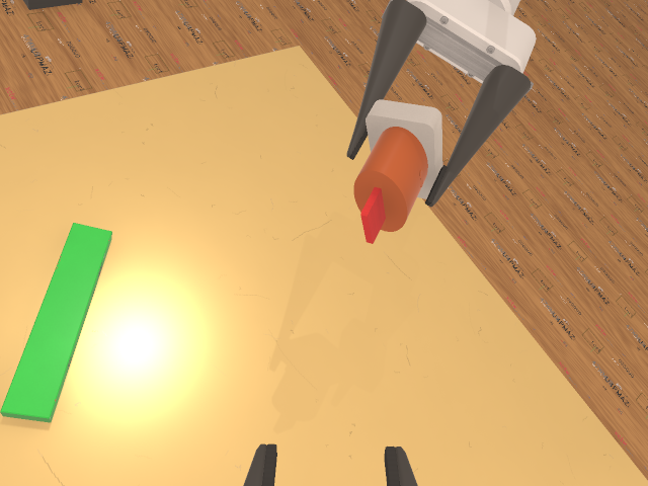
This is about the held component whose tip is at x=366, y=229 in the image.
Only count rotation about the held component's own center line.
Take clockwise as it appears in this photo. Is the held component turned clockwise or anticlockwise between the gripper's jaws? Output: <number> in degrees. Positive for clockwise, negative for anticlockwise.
-30

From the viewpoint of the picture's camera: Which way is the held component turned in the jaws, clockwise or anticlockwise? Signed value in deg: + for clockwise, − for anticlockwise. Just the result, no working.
-30
